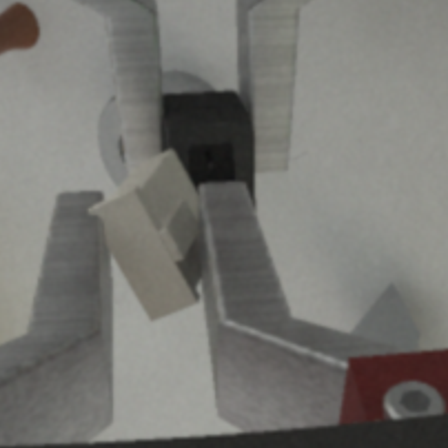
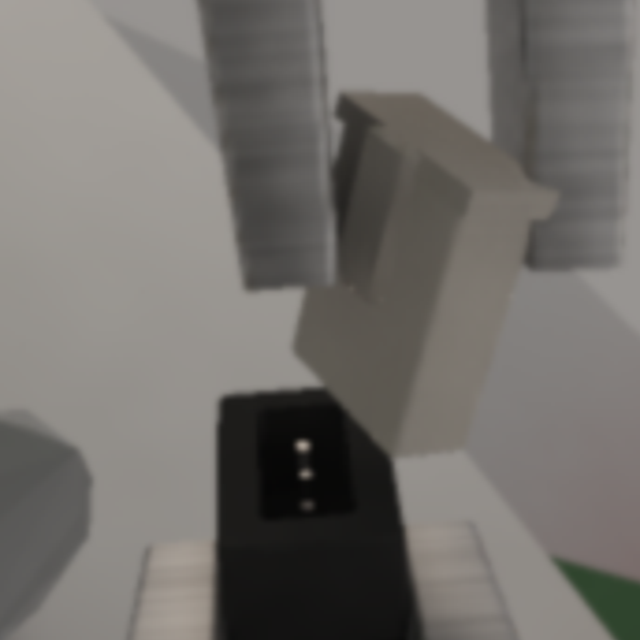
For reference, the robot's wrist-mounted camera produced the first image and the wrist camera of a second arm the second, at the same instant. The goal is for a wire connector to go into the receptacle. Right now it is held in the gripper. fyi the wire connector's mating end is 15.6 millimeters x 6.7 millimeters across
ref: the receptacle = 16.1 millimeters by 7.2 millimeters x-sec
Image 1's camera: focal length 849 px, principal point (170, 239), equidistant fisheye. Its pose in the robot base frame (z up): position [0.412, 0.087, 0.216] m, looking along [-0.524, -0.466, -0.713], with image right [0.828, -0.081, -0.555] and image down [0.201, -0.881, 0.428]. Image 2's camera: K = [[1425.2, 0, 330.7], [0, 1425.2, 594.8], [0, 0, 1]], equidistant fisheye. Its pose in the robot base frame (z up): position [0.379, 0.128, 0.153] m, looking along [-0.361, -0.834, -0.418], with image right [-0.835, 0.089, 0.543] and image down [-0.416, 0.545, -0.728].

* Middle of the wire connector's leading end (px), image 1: (178, 201)
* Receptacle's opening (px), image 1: (212, 193)
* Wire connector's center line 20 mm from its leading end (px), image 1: (145, 254)
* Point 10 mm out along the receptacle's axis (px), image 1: (218, 216)
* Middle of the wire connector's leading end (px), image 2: (374, 399)
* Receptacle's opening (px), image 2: (303, 458)
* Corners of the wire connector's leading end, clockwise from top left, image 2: (287, 350), (359, 344), (467, 452), (390, 462)
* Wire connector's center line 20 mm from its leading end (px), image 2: (441, 154)
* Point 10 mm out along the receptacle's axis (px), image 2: (295, 344)
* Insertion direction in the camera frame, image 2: [0.05, 0.78, 0.62]
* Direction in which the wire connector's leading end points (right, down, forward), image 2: [-0.21, 0.77, 0.60]
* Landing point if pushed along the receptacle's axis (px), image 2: (377, 458)
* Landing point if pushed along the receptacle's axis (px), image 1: (176, 189)
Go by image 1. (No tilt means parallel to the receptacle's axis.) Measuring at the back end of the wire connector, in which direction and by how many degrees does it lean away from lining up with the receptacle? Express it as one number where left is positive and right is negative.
+15°
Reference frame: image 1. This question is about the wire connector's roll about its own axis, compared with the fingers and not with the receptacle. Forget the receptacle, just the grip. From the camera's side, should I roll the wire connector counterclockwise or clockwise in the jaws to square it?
clockwise
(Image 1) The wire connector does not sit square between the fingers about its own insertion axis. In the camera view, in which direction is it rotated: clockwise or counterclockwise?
Counterclockwise
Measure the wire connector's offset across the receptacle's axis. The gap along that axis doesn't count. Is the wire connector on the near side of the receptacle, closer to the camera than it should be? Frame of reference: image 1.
Yes
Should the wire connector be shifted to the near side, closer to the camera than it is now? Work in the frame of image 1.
No
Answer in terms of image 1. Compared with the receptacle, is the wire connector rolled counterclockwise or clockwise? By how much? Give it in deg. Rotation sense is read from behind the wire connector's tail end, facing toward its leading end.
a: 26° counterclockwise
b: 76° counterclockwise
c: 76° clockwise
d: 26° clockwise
a
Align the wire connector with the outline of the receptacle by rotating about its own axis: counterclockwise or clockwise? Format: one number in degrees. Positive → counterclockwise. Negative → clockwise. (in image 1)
-26
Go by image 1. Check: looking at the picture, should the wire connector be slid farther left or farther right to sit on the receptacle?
Farther right
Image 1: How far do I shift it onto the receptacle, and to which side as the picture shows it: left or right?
5.4 mm to the right
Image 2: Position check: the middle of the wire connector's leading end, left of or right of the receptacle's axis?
Right
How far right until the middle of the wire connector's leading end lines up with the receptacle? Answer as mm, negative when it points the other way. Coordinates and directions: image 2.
-5.6
